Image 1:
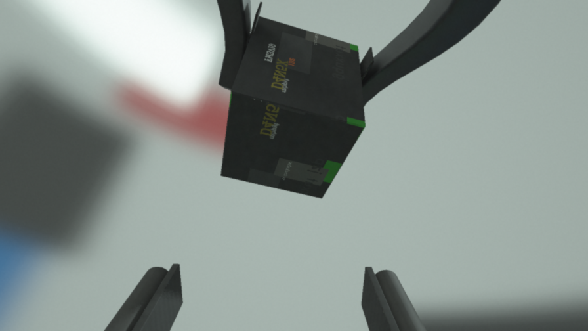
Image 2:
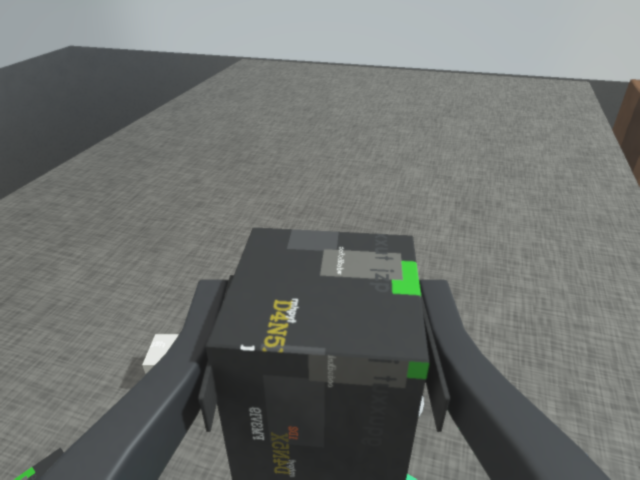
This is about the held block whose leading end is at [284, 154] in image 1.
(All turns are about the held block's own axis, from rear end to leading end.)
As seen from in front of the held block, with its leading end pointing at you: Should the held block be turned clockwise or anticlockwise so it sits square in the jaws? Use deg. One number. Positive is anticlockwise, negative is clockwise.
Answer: -5.4
